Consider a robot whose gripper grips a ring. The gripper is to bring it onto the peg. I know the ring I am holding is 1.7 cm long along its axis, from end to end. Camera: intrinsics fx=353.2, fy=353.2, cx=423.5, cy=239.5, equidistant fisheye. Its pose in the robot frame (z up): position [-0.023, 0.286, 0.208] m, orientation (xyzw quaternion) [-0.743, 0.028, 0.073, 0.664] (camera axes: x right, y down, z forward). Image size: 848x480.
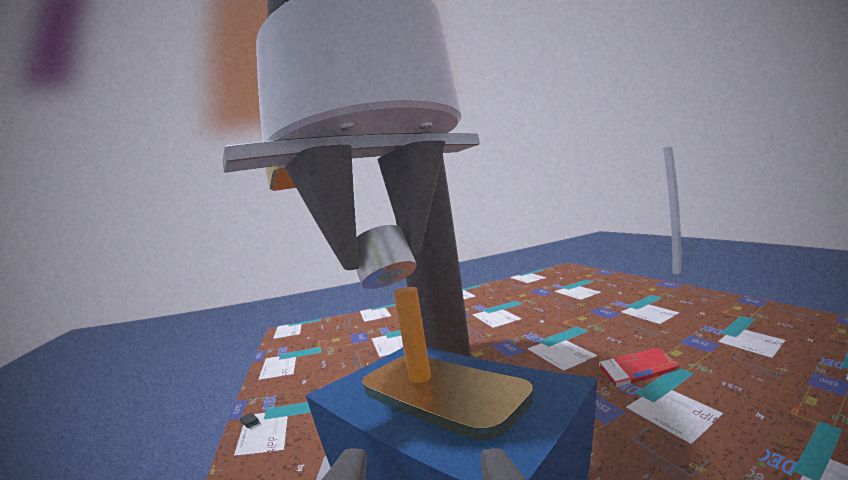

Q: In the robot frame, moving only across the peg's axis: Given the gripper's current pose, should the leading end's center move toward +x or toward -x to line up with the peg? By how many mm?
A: +x, 4.6 mm

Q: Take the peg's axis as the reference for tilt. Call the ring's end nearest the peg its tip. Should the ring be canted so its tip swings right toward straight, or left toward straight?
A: Left

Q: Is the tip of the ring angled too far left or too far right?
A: Too far right

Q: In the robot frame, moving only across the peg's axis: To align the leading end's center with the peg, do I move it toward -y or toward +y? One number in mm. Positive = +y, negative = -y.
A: 6.1

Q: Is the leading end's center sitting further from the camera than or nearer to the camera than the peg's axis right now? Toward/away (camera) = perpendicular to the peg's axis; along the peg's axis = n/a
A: Nearer

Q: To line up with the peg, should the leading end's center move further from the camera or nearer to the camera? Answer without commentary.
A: Further

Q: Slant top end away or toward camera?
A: toward

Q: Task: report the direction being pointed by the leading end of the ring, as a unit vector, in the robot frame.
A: [0.28, -0.44, -0.85]
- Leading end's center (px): (389, 276)
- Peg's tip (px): (405, 290)
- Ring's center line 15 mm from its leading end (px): (377, 245)
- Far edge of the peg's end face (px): (404, 287)
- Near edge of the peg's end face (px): (405, 292)
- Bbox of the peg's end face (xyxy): [393, 286, 416, 293]
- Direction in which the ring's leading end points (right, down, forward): [0.38, 0.85, -0.37]
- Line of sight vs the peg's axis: 76 degrees
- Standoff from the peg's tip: 8.2 mm
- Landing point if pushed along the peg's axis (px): (392, 295)
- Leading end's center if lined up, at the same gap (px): (402, 271)
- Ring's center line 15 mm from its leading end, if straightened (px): (383, 240)
